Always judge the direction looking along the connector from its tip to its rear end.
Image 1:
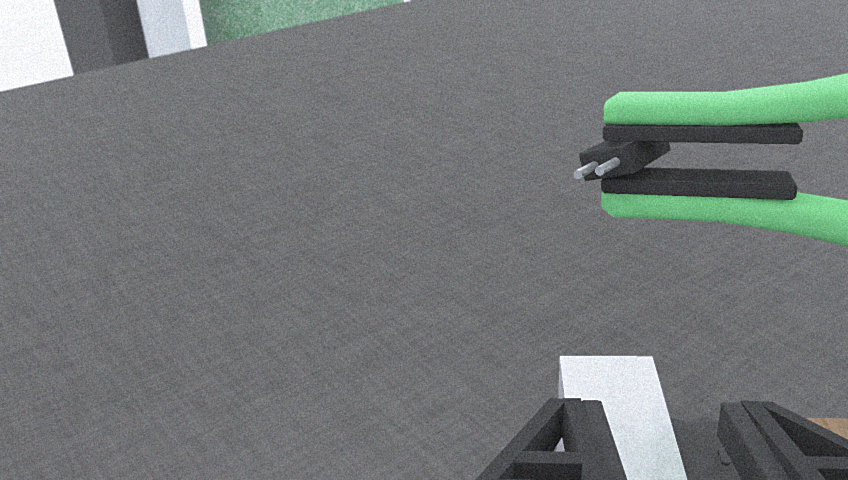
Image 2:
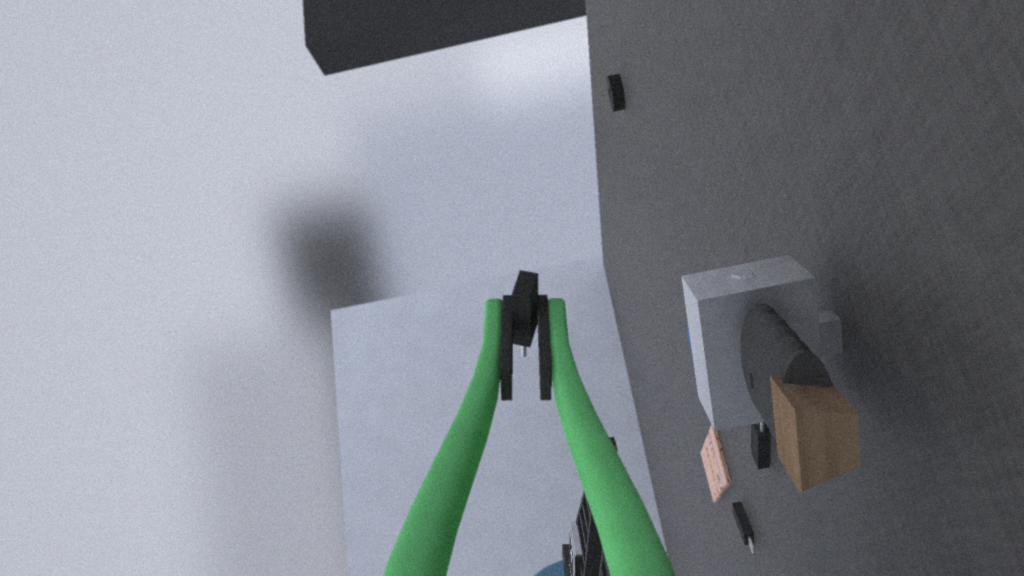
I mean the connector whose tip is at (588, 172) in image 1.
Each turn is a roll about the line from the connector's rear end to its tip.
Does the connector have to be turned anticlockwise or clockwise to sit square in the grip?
clockwise
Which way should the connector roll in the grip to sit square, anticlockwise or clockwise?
clockwise
